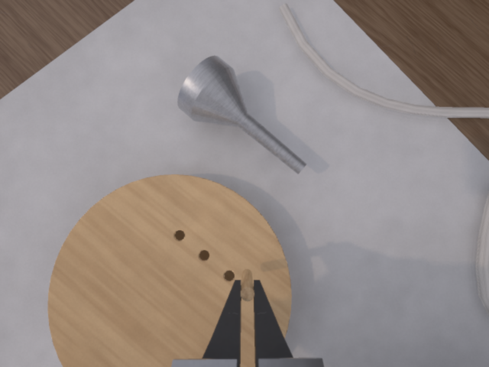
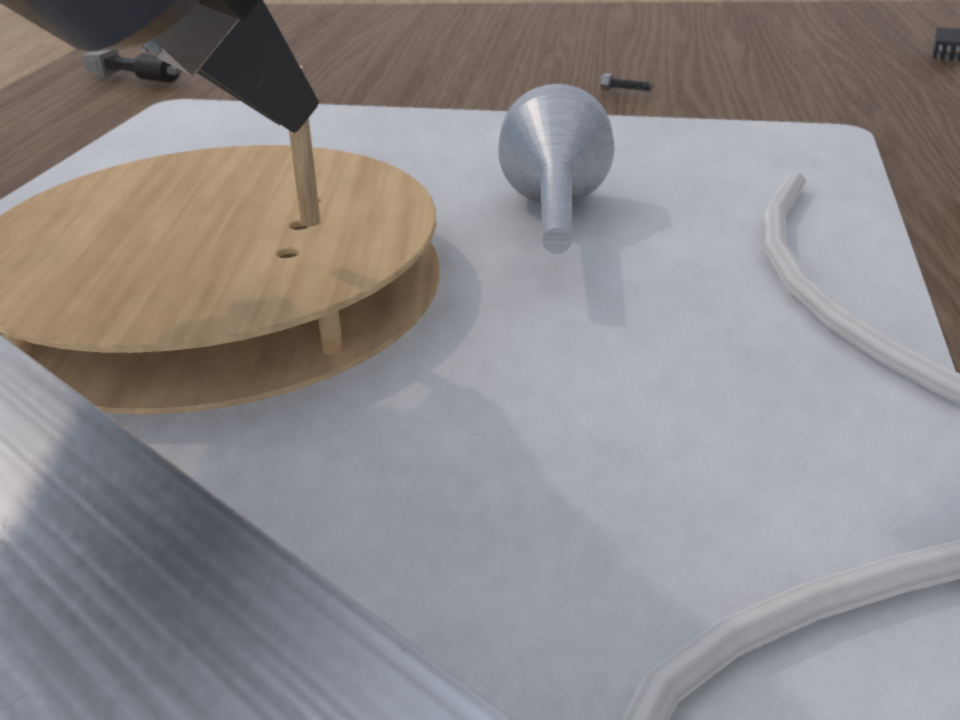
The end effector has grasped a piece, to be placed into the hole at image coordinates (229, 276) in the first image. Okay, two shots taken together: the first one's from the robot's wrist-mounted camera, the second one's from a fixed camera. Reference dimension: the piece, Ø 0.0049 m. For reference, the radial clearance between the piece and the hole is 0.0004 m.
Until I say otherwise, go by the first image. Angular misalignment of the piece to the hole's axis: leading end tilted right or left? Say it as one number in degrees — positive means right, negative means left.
0

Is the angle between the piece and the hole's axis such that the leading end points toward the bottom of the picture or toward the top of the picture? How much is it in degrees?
Down, 1°

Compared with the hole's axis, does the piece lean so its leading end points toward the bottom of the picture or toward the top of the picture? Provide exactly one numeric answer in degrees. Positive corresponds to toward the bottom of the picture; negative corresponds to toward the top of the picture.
1

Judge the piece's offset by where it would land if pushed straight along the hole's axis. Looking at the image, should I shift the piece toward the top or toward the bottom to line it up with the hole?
Shift it toward the bottom of the image.

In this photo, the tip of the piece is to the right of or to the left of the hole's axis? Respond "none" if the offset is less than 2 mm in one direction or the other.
Right

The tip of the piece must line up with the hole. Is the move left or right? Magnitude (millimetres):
Left, 9 mm
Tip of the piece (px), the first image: (247, 274)
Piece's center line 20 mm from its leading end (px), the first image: (247, 283)
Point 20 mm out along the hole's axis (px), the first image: (226, 285)
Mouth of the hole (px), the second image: (288, 252)
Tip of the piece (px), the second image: (310, 222)
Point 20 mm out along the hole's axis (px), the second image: (276, 178)
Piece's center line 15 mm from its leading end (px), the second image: (303, 163)
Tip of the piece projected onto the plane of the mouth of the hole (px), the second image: (316, 261)
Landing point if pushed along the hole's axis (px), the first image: (247, 269)
